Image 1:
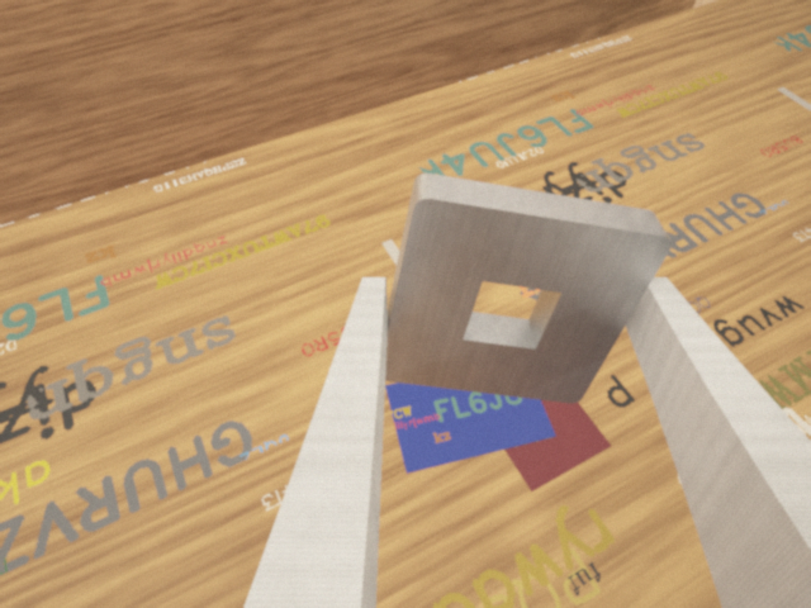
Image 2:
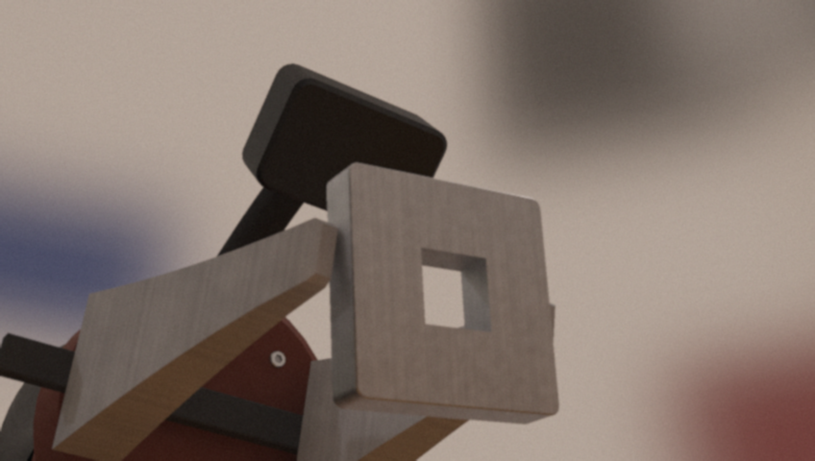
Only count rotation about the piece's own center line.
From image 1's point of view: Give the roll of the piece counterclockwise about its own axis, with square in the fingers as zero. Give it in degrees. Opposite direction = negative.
-10

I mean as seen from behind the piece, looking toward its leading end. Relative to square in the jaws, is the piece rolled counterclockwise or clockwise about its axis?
clockwise

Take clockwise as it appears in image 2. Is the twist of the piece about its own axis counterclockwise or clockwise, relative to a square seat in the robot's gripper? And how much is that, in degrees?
10° counterclockwise
